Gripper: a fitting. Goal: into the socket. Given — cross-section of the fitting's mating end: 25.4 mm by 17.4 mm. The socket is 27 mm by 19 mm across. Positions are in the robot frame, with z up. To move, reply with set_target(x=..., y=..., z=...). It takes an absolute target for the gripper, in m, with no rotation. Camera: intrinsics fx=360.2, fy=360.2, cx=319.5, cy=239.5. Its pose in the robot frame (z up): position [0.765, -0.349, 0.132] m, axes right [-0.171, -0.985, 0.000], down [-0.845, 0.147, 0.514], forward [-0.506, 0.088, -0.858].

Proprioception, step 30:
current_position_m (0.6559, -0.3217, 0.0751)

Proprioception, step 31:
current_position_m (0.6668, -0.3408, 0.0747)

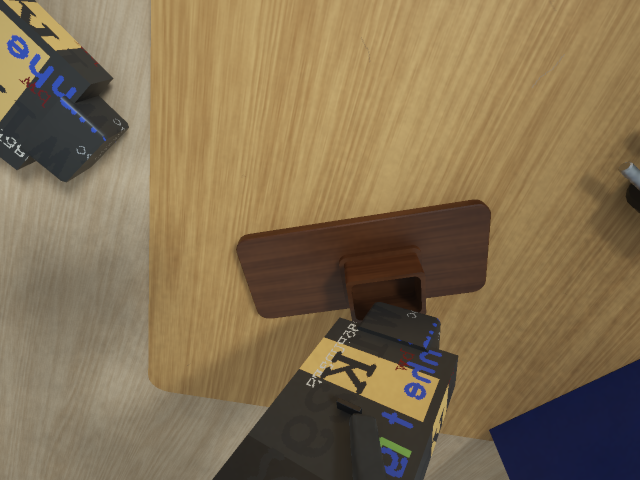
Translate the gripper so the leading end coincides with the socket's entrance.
set_target(x=0.6721, y=-0.3355, z=0.0643)
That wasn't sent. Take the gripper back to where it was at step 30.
set_target(x=0.6559, y=-0.3217, z=0.0751)
